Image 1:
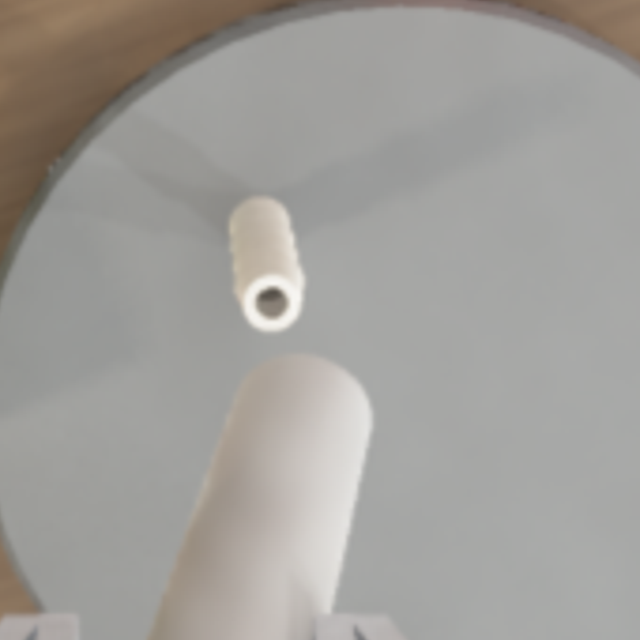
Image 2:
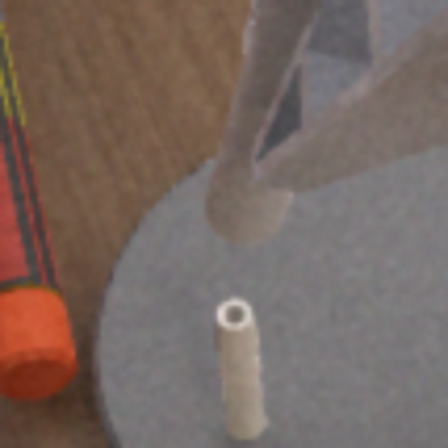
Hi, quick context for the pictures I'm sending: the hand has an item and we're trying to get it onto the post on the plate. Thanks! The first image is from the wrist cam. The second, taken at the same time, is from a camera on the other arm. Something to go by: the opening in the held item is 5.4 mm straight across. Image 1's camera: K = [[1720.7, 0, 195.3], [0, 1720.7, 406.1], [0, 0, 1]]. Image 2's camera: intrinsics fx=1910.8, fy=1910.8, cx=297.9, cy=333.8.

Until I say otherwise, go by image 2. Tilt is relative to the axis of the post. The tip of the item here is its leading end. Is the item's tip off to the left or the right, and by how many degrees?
The left, 10.0°
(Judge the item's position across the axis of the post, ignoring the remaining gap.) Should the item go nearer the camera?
Yes
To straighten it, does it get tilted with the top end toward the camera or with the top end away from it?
Top away
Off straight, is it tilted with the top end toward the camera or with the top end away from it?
Top toward
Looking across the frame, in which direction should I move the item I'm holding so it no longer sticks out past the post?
To the left.
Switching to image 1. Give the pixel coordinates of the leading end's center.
(302, 413)
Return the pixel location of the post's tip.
(271, 303)
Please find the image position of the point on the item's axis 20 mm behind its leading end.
(246, 606)
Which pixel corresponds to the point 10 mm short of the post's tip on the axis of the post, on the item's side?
(278, 345)
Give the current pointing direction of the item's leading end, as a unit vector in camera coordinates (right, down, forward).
[0.19, -0.48, 0.85]
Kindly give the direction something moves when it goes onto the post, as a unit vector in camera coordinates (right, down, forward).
[0.00, -0.32, 0.95]
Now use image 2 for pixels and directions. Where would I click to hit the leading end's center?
(243, 210)
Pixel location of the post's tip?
(234, 314)
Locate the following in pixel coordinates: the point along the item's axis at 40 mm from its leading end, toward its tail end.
(310, 6)
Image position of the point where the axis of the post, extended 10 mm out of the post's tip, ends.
(229, 262)
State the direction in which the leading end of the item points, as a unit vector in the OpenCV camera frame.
[-0.17, 0.37, 0.92]
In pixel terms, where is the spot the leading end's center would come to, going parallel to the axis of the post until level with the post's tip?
(251, 304)
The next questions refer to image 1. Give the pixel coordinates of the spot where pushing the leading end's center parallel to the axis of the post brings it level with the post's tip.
(287, 330)
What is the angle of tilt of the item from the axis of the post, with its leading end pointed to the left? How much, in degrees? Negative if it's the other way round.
-12.9
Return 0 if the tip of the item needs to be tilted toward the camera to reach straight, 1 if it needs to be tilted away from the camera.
1
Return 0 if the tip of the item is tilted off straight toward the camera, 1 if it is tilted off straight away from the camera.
0
